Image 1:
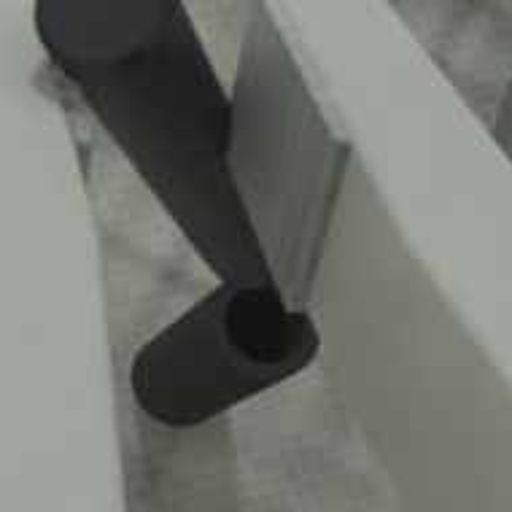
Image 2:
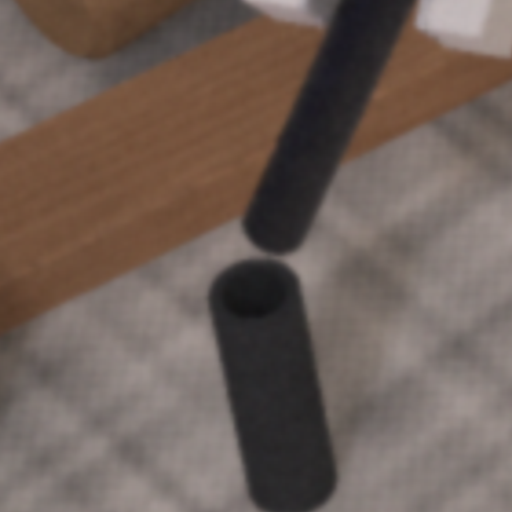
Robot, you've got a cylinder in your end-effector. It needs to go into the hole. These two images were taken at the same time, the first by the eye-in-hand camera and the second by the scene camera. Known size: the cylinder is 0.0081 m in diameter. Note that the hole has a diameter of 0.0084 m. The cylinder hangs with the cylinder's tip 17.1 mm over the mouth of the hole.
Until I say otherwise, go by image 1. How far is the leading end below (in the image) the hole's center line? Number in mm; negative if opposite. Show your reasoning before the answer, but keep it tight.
Leading end at x=248, y=247, hole at x=265, y=323
Gap along the axis ≈ 17.1 mm
Pushed straight in, it lands at x=199, y=288
Its miss has a component of 35.5 px up in the image
Scale that way ≈ 9.55 px/mm
Offset = 35.5 / 9.55 = 3.7 mm
Answer: -3.7
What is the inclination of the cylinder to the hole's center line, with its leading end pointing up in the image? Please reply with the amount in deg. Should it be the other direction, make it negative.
0
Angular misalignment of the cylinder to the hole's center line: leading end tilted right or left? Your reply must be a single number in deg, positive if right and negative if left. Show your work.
Leading end at x=248, y=247
50 mm back along its center line: x=145, y=77
If it were straight, that would be at x=490, y=46
The difference has a component of 322.4 px left
At about 15.96 px/mm, that's 322.4 / 15.96 = 20.2 mm
Its tail end leans asin(20.2 / 50) = 24° that way, so its leading end points right
Answer: 24
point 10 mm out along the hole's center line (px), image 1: x=296, y=302
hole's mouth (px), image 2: x=254, y=292
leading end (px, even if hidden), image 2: x=273, y=229
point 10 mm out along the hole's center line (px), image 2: x=243, y=238
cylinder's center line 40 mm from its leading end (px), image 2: x=362, y=35
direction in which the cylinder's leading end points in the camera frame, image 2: [-0.31, 0.66, 0.68]
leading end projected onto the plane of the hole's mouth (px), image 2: x=291, y=324
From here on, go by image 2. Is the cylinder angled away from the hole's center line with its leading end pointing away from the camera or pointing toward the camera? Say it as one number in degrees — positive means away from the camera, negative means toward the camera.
12
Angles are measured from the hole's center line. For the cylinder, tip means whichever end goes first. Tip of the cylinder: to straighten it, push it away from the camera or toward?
Toward
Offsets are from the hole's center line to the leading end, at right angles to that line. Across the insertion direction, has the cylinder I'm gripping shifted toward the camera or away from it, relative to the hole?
It has shifted toward the camera.
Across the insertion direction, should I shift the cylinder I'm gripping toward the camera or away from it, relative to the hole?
I should shift it away from the camera.
